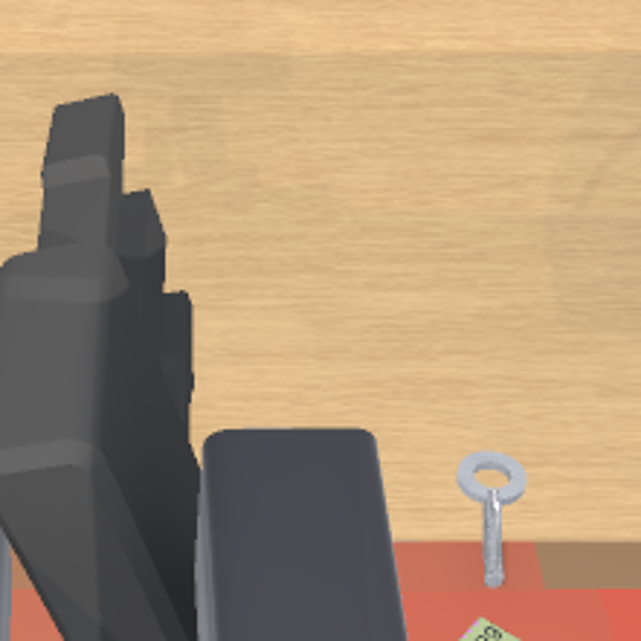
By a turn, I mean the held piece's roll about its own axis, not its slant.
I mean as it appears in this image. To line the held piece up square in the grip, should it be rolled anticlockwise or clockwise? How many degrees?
Clockwise, 17 degrees
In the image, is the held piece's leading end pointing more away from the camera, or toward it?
Away
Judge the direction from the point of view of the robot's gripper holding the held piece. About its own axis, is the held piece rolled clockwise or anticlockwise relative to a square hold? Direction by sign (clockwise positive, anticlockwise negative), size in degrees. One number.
-17
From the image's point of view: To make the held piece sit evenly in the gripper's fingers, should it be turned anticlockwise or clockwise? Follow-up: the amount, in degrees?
Clockwise, 17 degrees
